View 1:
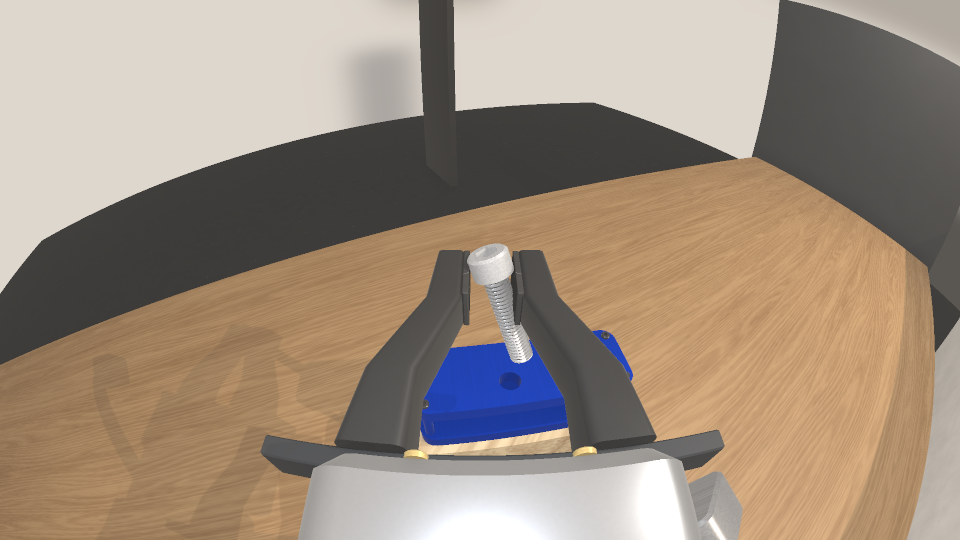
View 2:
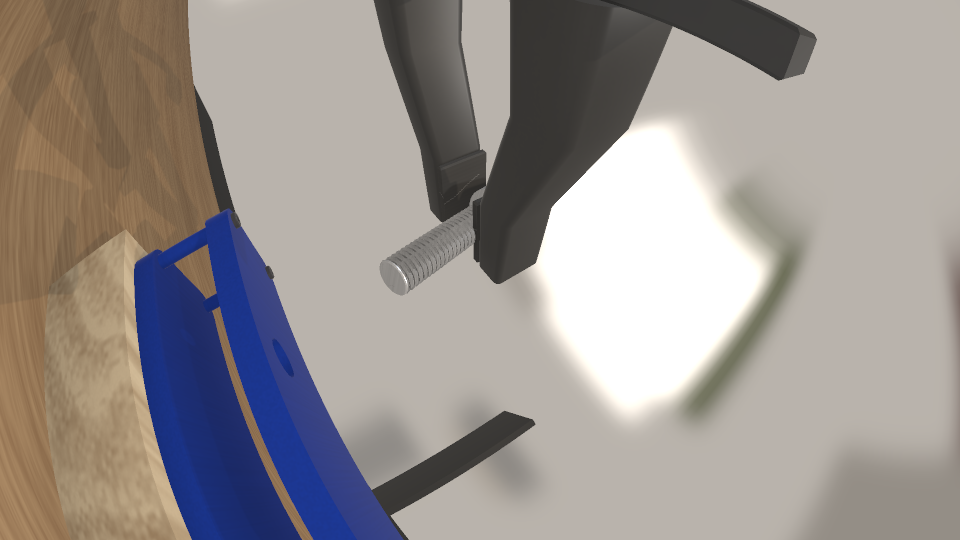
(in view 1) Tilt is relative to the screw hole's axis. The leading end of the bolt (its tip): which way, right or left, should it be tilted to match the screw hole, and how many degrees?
Left, 20°
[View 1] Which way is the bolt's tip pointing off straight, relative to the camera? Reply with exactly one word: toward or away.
toward
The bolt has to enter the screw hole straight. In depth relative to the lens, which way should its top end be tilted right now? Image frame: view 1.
Toward the lens
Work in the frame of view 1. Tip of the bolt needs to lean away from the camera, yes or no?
Yes
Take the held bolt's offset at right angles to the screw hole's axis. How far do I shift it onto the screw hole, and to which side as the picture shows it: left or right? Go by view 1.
4 mm to the left
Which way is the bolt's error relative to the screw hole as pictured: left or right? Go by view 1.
Right
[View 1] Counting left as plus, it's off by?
-4 mm
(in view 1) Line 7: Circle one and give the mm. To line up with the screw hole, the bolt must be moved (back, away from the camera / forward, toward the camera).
Back, away from the camera, 11 mm
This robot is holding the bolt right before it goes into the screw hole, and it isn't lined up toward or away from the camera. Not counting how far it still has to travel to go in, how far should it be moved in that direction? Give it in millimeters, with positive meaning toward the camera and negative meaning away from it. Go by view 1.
-11 mm
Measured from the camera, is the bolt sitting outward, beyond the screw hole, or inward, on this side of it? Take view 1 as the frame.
Inward
